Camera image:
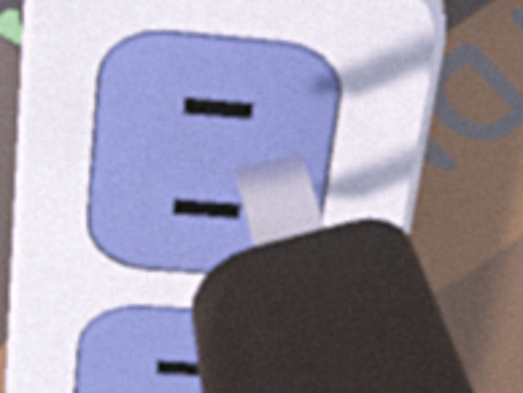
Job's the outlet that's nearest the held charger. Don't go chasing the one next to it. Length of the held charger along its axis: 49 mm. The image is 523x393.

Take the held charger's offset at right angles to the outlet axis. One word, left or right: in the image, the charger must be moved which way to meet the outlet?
left
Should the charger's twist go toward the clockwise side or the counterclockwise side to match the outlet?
clockwise
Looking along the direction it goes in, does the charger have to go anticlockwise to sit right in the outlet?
No
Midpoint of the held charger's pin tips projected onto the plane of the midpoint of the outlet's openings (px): (277, 171)
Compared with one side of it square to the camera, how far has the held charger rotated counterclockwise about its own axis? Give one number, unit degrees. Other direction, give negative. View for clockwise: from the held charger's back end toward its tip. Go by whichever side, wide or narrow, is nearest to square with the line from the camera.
-7.8
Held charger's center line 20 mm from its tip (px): (319, 380)
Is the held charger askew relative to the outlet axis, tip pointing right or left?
Left
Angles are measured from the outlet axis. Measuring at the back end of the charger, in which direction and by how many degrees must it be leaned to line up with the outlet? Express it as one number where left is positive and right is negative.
+15.1°
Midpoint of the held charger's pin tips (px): (272, 214)
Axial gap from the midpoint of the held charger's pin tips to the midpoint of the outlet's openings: 0.62 cm
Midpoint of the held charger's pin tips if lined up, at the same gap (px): (205, 202)
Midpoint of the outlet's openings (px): (212, 159)
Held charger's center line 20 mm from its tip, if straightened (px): (256, 386)
